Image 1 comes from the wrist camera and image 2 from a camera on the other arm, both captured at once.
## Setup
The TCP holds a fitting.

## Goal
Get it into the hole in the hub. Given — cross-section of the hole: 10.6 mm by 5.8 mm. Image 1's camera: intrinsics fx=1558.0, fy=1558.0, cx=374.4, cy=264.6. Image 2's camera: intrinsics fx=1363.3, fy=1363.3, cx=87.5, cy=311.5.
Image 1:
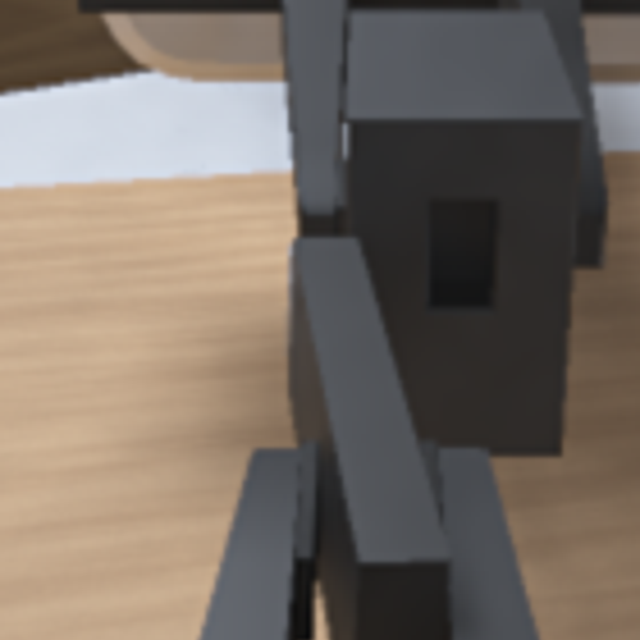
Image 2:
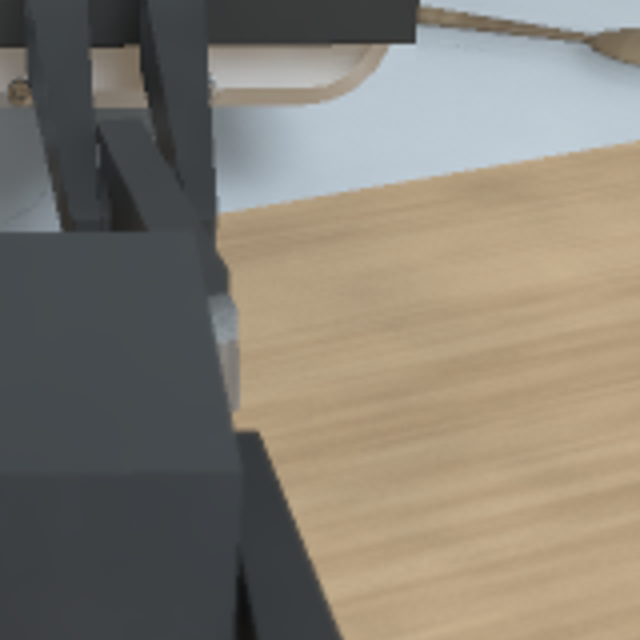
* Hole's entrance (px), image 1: (461, 257)
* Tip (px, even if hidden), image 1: (314, 283)
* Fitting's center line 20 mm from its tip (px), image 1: (339, 396)
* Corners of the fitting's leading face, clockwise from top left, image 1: (294, 246), (337, 245), (333, 319), (291, 319)
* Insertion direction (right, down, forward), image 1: [0.00, -0.41, 0.91]
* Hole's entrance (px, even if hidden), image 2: (70, 363)
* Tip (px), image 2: (217, 378)
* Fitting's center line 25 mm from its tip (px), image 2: (163, 264)
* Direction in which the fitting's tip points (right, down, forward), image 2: [0.15, 0.44, -0.89]
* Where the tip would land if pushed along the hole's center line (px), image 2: (218, 382)
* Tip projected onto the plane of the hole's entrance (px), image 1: (314, 279)

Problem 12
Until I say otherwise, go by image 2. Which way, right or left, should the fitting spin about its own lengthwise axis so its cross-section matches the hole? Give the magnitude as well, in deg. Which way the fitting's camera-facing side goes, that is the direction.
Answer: Right, 3 degrees

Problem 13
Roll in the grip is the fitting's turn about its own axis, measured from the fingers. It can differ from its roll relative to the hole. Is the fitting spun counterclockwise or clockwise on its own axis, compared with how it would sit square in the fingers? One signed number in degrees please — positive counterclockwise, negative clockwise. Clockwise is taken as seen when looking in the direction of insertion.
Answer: -3

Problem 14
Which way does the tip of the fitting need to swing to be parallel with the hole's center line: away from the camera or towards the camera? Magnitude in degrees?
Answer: Away, 1 degree

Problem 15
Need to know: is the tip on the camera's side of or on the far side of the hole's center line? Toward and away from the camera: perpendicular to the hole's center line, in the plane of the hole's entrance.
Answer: Far side

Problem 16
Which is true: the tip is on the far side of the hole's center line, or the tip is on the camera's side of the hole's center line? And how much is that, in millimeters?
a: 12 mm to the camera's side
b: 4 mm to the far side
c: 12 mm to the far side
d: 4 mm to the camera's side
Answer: b
